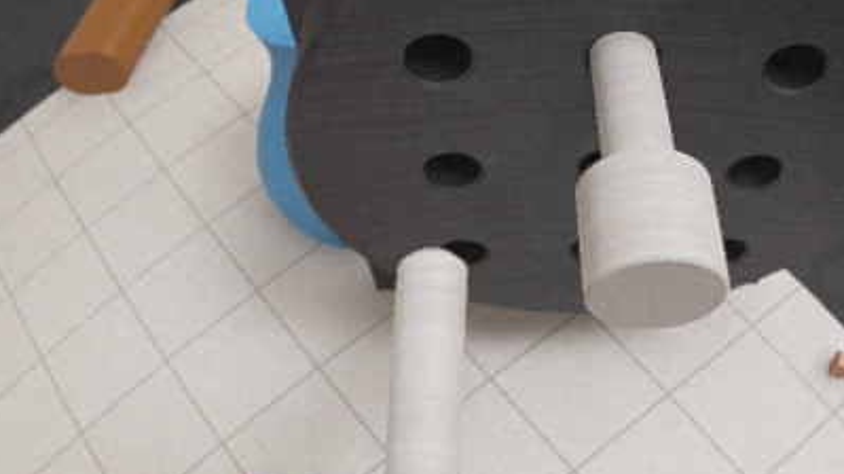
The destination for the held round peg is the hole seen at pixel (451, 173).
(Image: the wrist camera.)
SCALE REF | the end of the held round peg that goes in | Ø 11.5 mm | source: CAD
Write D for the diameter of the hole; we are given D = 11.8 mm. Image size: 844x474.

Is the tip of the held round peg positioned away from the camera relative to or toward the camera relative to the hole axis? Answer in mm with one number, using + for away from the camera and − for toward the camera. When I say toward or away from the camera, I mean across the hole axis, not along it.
-16.5
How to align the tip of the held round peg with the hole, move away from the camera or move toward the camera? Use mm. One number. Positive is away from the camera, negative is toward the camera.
+16.5
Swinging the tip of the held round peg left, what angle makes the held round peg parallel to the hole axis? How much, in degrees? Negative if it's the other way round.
+2
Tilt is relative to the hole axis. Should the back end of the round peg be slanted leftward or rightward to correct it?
It should be slanted rightward.
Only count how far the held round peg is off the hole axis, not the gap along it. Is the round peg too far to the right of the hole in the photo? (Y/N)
N
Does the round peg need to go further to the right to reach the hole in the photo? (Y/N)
Y
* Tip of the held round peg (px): (433, 260)
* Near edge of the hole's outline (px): (452, 155)
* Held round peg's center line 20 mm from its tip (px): (427, 368)
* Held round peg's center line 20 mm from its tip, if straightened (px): (431, 368)
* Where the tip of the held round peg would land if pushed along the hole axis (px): (437, 120)
